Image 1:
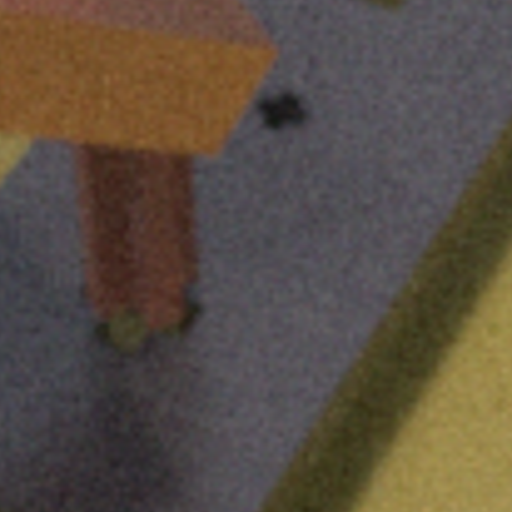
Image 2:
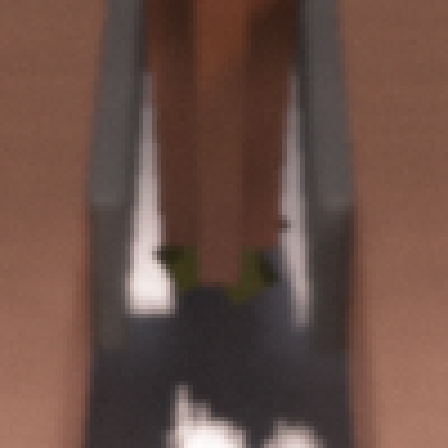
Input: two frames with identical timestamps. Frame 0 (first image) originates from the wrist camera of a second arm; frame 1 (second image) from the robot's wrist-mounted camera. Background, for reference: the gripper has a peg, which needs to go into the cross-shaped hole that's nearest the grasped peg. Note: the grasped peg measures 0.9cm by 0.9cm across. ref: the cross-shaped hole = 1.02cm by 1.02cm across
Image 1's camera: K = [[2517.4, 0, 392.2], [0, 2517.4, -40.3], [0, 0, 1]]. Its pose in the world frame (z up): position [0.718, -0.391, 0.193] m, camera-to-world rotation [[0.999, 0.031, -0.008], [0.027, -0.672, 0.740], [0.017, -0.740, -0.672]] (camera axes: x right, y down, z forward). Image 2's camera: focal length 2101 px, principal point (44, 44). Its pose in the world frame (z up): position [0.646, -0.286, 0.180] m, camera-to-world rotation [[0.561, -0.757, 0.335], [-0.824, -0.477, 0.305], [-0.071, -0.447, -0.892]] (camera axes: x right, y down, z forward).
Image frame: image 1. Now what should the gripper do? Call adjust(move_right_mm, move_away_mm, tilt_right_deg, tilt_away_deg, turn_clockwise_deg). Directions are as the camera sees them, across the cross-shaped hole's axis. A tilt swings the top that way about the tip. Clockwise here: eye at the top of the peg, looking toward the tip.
adjust(-0.2, -0.2, 0, 0, -34)
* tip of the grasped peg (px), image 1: (143, 288)
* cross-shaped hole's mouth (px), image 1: (142, 301)
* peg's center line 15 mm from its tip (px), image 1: (133, 164)
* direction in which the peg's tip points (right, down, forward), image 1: [-0.02, 0.74, 0.67]
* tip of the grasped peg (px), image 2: (219, 229)
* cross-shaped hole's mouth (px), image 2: (221, 239)
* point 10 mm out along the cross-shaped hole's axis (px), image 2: (221, 188)
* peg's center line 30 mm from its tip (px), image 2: (220, 53)
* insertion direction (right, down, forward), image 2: [0.07, 0.45, 0.89]
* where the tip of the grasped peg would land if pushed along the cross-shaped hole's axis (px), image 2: (219, 236)
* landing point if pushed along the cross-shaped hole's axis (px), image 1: (144, 299)
